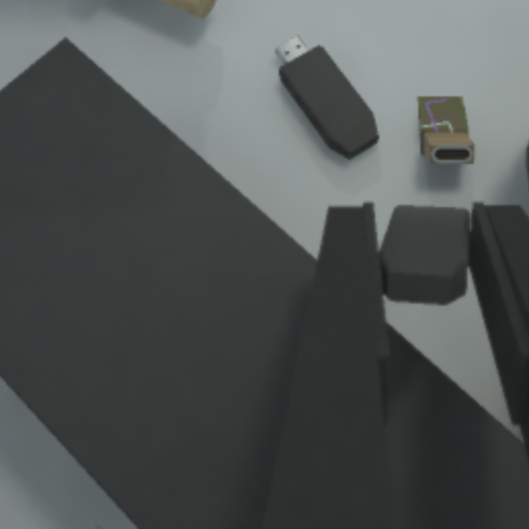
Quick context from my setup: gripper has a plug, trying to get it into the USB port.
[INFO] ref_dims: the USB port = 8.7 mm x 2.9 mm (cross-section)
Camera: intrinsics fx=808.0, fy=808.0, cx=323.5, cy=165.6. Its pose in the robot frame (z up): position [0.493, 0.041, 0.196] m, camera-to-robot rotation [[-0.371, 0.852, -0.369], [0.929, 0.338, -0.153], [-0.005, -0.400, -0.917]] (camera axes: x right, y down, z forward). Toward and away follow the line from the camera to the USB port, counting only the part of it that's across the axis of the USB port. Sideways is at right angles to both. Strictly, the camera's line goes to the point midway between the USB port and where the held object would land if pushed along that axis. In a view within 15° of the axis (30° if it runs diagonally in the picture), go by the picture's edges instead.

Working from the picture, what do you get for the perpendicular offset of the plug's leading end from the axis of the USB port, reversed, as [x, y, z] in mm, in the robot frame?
[-4.4, 9.6, 0.4]
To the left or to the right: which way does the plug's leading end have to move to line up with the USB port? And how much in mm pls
Right, 9.5 mm
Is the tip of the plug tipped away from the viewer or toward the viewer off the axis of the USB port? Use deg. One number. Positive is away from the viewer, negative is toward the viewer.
5
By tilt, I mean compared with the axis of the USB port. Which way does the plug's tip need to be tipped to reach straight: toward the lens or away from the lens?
Toward the lens, by 5°.
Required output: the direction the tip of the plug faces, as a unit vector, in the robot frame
[-0.63, -0.06, -0.77]
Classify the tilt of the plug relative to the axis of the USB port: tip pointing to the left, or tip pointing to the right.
Right
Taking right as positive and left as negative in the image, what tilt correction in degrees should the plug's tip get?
-9°
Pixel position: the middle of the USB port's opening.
[452, 154]
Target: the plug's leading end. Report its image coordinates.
[433, 212]
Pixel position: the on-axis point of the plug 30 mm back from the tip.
[422, 268]
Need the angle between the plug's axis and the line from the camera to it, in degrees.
18°
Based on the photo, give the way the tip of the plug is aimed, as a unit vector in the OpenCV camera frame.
[0.19, -0.25, 0.95]
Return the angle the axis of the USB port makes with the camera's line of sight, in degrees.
16°
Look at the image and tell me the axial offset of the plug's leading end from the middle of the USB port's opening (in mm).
45.3 mm
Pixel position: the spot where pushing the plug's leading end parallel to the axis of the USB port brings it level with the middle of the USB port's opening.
[410, 156]
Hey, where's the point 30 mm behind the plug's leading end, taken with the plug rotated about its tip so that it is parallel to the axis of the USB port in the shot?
[457, 270]
